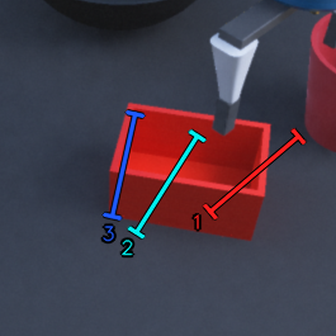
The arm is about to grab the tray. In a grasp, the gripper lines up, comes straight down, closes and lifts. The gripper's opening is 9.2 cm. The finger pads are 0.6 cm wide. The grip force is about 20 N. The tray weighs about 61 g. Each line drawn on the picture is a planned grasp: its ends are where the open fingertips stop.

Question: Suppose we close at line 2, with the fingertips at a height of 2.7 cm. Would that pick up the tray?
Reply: No
